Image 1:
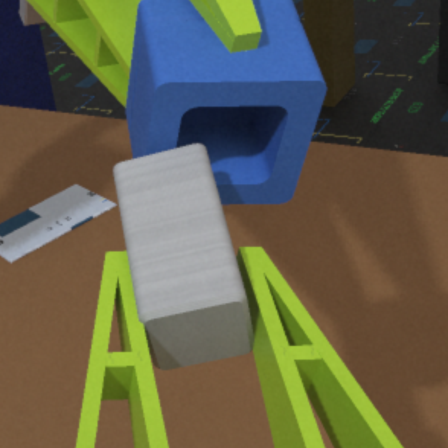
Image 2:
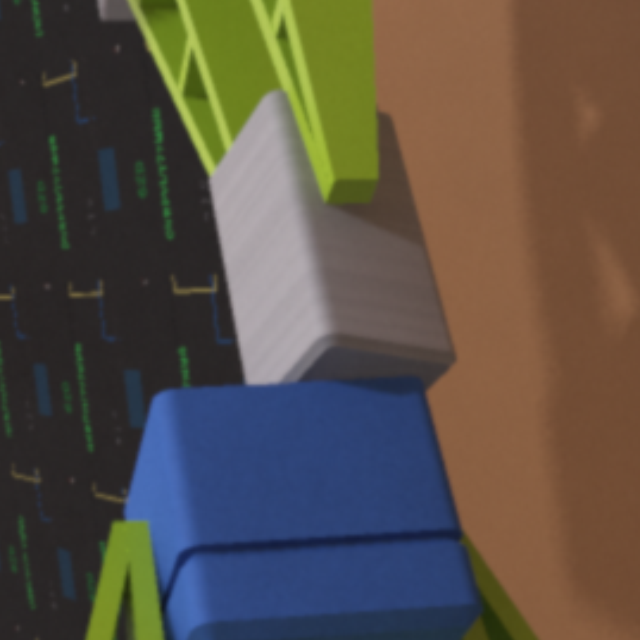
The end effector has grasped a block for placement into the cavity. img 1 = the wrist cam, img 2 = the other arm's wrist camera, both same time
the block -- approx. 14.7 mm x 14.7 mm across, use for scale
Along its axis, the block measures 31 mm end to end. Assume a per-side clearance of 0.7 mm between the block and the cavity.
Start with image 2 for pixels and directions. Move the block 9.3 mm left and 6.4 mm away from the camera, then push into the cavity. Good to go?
Not yet. Swing the block's back end 2° toward the camera, pivoting on its tip. Turn it 17° clockwise, as seen from its back end. Then make that move, and slide it straight in.
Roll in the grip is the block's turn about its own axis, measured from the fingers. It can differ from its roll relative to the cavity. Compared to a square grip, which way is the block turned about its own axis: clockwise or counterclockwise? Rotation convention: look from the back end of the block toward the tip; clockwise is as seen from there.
Counterclockwise
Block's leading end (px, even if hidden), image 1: [164, 181]
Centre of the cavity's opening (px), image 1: [227, 147]
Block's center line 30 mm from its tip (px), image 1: [198, 332]
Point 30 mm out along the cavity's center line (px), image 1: [267, 296]
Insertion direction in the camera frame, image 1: [-0.01, -0.74, 0.67]
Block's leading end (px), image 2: [353, 395]
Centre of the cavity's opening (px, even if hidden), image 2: [264, 452]
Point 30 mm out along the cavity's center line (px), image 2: [216, 209]
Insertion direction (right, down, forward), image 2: [0.09, 0.88, -0.46]
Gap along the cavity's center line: 0.5 mm
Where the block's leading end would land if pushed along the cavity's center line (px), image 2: [355, 399]
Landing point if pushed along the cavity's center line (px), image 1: [164, 179]
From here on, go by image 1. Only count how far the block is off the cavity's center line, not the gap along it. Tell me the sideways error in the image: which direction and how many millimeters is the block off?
Left, 10.6 mm
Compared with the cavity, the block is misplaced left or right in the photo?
Left
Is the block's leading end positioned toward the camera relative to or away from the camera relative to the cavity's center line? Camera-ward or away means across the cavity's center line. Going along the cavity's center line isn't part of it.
Away
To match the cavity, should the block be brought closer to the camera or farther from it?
Closer
